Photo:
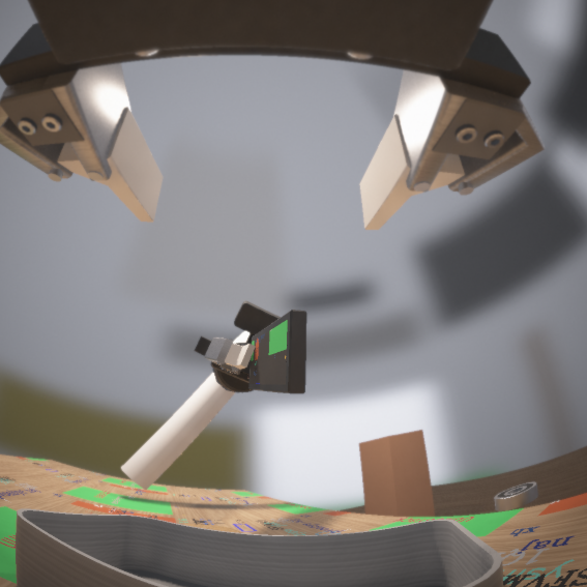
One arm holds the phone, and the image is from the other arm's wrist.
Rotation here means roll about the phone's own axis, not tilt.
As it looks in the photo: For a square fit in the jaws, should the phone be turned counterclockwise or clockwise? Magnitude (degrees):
clockwise, 19°

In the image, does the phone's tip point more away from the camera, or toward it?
toward

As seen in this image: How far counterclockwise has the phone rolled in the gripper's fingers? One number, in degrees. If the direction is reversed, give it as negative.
19

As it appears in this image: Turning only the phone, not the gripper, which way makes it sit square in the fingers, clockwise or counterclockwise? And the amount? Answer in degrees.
clockwise, 19°
